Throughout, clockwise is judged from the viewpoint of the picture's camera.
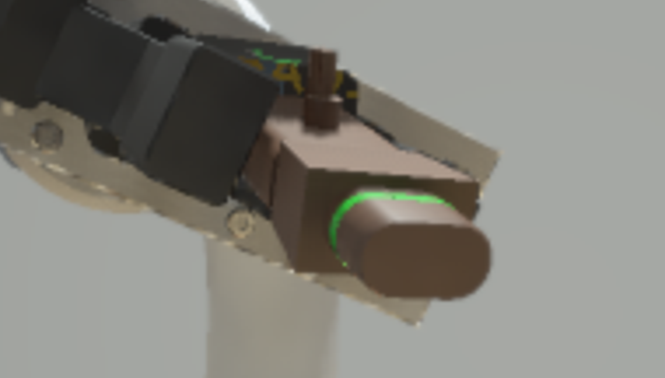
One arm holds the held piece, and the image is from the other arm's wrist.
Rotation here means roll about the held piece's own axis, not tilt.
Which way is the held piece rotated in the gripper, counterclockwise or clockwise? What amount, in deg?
20.2 deg counterclockwise
